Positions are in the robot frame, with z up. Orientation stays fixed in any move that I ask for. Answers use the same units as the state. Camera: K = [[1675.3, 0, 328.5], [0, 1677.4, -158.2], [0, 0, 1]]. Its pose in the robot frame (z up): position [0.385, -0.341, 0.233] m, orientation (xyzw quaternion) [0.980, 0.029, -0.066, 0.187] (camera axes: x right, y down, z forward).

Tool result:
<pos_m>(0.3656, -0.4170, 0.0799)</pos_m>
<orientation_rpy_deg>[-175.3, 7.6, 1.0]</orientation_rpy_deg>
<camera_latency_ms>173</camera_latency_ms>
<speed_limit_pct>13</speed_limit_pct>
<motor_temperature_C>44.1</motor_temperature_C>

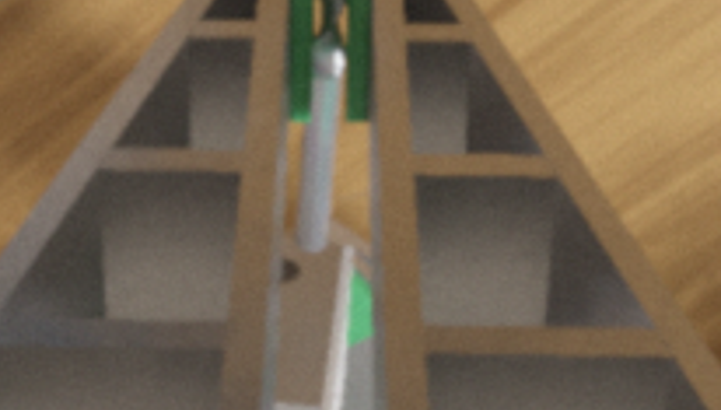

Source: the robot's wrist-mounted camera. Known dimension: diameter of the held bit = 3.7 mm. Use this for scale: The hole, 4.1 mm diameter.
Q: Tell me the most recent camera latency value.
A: 173 ms

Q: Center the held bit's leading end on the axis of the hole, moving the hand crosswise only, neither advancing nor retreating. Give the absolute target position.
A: (0.3624, -0.4167, 0.0781)
